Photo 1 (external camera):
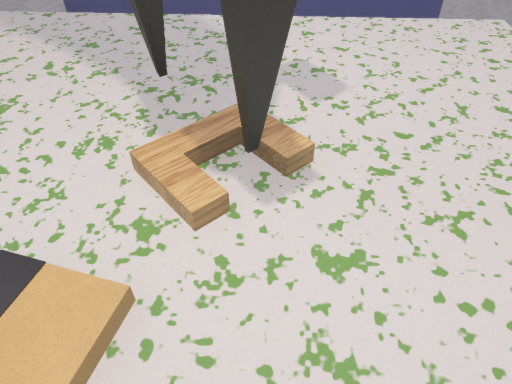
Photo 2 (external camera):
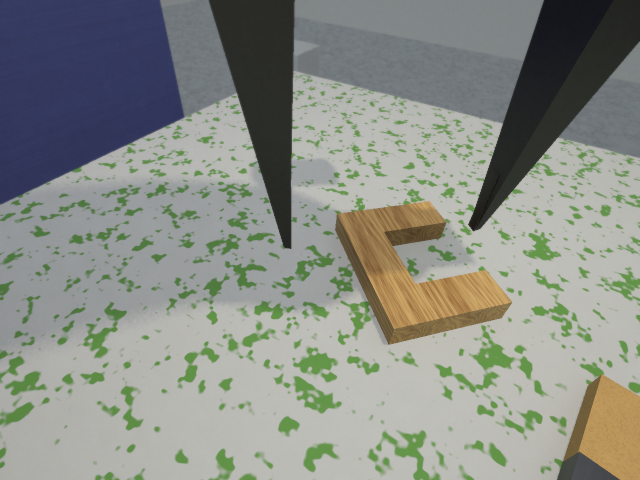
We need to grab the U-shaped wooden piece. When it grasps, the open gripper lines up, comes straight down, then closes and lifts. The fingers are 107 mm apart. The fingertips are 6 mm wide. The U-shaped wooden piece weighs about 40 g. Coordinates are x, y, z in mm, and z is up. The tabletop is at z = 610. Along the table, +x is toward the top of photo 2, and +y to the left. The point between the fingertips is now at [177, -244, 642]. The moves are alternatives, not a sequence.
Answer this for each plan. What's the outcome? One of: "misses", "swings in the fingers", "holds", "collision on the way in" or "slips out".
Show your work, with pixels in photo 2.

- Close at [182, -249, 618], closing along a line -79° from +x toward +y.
Open fingertips: [298, 268] and [462, 251]
Their height above the table: 8 mm
Way in: clear.
The fingers overlap it by 7 mm from their tips.
Width at the pads: 23 mm
Once gripped, the pads press on it head-on.
Weight: about 40 g
Center of mass: [404, 262], 19 mm horizontally from the middle of where it's gripped
The pads can hold that.
Answer: holds

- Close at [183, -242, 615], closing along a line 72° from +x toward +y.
Open fingertips: [292, 239] and [459, 284]
Their height above the table: 5 mm
Way in: a finger hits the U-shaped wooden piece at [465, 278].
Answer: collision on the way in

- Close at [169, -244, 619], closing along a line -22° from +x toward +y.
Open fingertips: [350, 347] and [400, 221]
Their height above the table: 9 mm
Way in: a finger hits the U-shaped wooden piece at [406, 216].
Answer: collision on the way in

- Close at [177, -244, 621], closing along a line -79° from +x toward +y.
Open fingertips: [290, 271] and [459, 253]
Their height above the table: 11 mm
Way in: clear.
The fingers overlap it by 4 mm from their tips.
Width at the pads: 24 mm
Once gripped, the pads press on it about 5° from head-on.
Weight: about 40 g
Center of mass: [404, 262], 18 mm horizontally from the middle of where it's gripped
The pads can hold that.
Answer: holds

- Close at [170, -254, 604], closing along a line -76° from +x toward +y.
Open fingertips: [306, 303] and [465, 276]
Their height above the table: -6 mm
Way in: a finger hits the table at [466, 267].
Answer: collision on the way in
